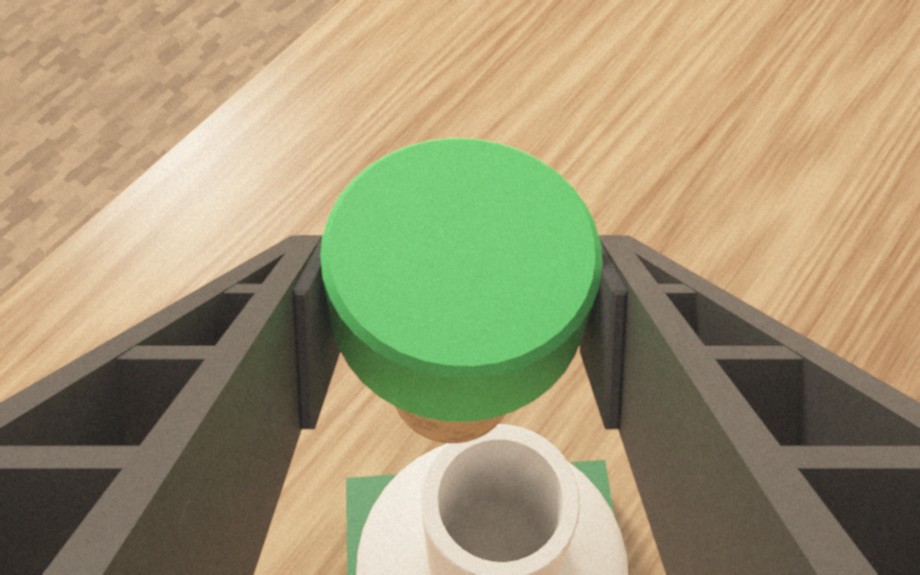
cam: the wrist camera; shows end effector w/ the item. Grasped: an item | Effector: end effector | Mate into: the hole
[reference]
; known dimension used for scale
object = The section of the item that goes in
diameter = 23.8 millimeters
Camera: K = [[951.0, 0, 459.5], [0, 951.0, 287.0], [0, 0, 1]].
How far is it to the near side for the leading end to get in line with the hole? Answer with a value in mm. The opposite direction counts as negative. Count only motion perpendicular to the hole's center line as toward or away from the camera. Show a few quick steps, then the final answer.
Leading end at [452, 386], hole at [500, 498]
Gap along the axis ≈ 45.2 mm
Pushed straight in, it lands at [453, 478]
Its miss has a component of 17.4 px to the far side
Scale that way ≈ 4.98 px/mm
Offset = 17.4 / 4.98 = 3.5 mm
Final answer: 3.5

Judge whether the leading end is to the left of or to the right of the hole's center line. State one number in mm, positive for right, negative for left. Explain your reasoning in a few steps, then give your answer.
Leading end at [452, 386], hole at [500, 498]
Gap along the axis ≈ 45.2 mm
Pushed straight in, it lands at [453, 478]
Its miss has a component of 47.5 px left
Scale that way ≈ 5.11 px/mm
Offset = 47.5 / 5.11 = 9.3 mm
Final answer: -9.3

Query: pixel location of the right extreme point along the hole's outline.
[563, 502]

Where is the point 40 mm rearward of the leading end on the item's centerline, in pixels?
[462, 250]

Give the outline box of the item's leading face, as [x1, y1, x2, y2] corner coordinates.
[391, 332, 512, 443]

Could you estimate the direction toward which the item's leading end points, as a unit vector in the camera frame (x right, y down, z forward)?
[-0.04, 0.49, 0.87]

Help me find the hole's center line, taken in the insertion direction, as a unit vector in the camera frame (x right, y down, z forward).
[0.00, 0.49, 0.87]

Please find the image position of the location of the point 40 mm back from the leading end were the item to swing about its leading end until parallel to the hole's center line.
[449, 250]
